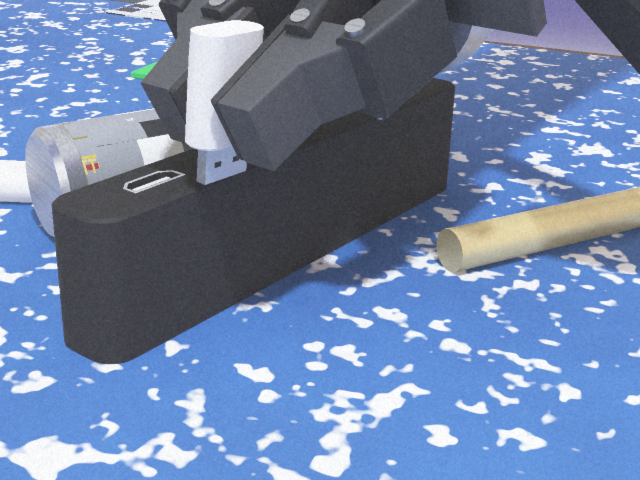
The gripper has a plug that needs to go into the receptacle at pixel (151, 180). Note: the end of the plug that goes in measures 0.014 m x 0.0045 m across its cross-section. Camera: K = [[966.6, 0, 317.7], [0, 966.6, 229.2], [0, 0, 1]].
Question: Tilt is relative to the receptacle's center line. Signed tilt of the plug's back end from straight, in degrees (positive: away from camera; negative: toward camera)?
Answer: -2°
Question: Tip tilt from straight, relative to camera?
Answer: 2° away from the camera.
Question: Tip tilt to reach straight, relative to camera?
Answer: 2° toward the camera.
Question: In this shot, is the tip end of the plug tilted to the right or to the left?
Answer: It's tilted to the left.
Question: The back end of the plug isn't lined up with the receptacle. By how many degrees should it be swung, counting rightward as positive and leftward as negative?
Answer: -4°
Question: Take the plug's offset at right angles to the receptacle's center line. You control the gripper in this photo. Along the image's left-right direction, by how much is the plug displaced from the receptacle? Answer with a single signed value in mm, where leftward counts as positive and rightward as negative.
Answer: -16 mm
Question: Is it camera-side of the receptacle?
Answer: Yes.
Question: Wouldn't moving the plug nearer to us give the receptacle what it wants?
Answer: No
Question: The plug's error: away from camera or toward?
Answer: Toward the camera.
